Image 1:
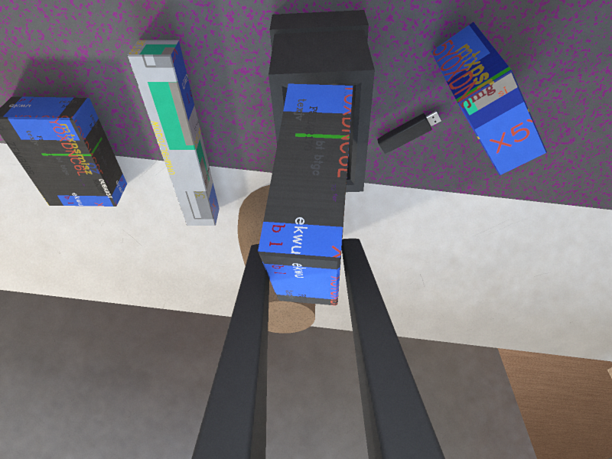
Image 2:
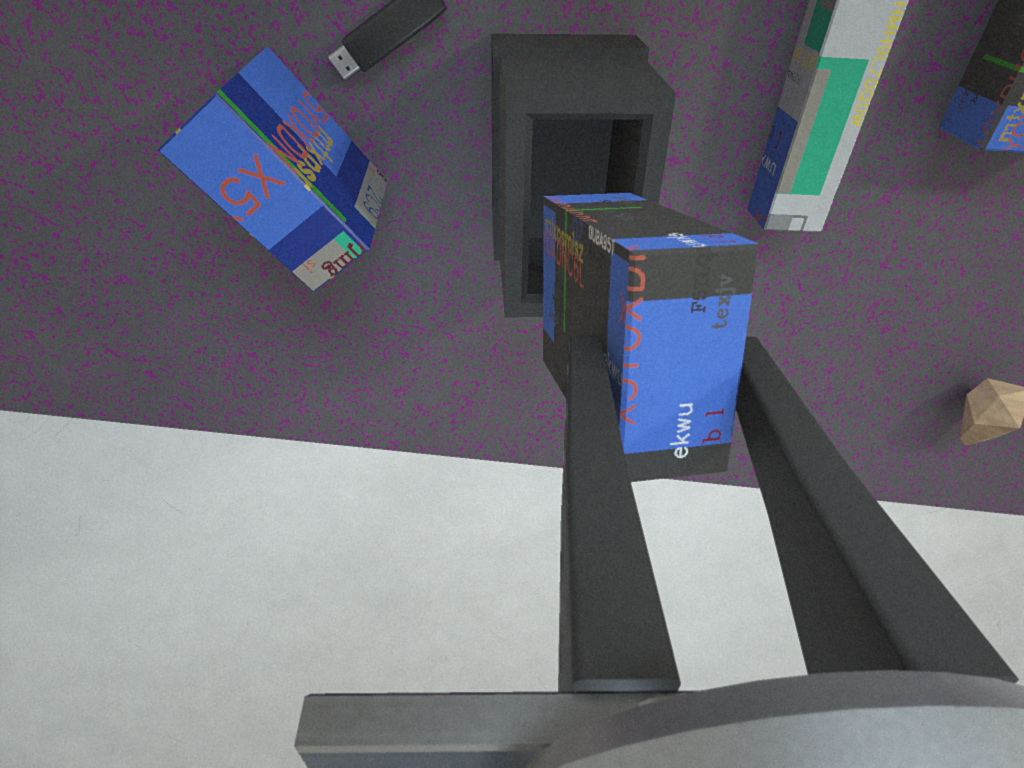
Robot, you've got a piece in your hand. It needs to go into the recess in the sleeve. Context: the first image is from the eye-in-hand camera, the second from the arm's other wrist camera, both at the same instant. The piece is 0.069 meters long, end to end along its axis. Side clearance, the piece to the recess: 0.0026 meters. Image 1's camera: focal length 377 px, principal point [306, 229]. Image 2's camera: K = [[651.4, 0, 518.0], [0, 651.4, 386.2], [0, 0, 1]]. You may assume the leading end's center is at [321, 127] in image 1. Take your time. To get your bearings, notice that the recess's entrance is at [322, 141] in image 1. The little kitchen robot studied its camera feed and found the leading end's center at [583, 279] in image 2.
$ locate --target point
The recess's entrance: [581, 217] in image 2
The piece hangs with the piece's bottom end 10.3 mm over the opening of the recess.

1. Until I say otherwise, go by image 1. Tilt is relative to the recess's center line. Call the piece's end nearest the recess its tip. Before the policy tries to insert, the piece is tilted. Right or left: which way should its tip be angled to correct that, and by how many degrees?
Left, 7 degrees

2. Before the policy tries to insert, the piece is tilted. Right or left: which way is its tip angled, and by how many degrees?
Right, 7 degrees

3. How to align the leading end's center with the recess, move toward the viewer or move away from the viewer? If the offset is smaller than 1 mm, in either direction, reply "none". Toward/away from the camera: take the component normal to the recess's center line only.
away

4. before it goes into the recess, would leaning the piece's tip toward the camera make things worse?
yes

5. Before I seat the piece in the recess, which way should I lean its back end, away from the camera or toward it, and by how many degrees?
Toward the camera, by 14 degrees.
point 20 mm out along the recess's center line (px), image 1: [323, 168]
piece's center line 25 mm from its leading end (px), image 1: [316, 176]
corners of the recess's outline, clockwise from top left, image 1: [287, 90], [356, 87], [350, 182], [295, 183]
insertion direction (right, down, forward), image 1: [0.00, -0.74, 0.67]
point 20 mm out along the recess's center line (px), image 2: [592, 249]
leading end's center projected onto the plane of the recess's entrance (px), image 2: [578, 262]
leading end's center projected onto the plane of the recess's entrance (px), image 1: [321, 114]

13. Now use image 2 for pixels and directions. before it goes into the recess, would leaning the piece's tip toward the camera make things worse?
no

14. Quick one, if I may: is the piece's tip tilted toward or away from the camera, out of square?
Away
